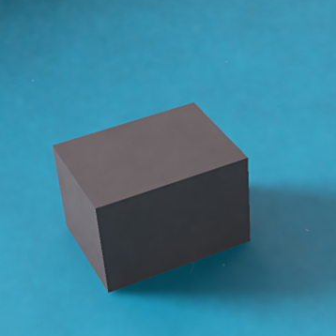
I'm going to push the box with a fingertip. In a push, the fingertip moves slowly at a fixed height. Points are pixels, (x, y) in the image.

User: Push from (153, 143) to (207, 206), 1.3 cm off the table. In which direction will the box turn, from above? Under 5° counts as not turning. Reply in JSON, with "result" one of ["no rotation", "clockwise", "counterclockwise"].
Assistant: {"result": "clockwise"}
